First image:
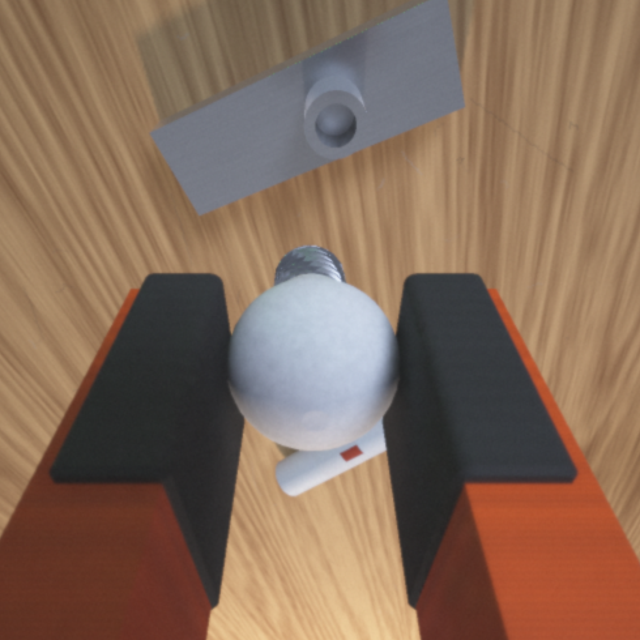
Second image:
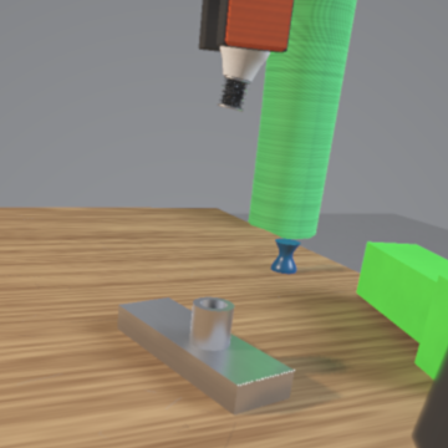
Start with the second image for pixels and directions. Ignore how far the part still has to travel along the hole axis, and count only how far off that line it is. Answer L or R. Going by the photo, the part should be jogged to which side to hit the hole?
R
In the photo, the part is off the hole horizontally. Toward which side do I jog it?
The right side
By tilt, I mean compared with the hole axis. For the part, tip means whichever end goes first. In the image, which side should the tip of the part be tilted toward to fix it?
Right
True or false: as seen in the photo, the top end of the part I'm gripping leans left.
False
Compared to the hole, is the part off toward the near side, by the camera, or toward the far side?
Toward the far side, 7.3 mm.
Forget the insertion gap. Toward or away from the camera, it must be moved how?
Toward the camera
